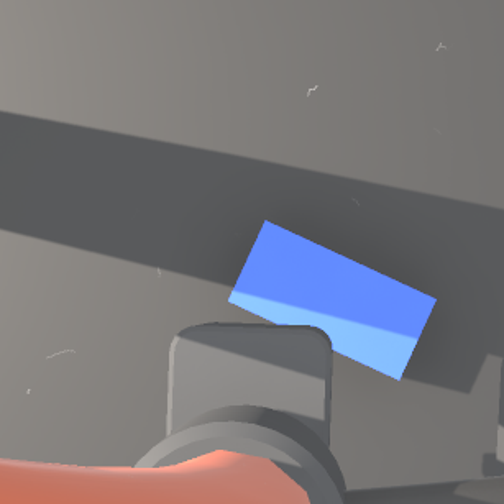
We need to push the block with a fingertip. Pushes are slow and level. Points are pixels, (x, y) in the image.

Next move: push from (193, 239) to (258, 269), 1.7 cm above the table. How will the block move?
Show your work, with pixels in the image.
In the image, it goes mostly right.
The center of mass is at (332, 300).
The push's line passes through the center of mass.
Pushing right, through the center of mass, slides it with almost no turn.
Answer: It slides along with almost no turn.
